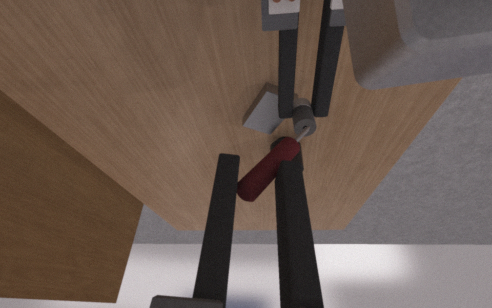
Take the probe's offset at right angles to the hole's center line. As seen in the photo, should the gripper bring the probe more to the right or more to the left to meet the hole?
It should bring it more to the left.

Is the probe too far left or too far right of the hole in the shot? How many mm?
Right, 3.5 mm

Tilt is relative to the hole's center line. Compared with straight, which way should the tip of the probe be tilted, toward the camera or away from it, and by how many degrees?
Toward the camera, 16°

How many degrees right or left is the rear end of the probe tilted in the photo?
30° left.

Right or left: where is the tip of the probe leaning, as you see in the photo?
right

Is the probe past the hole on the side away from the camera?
No
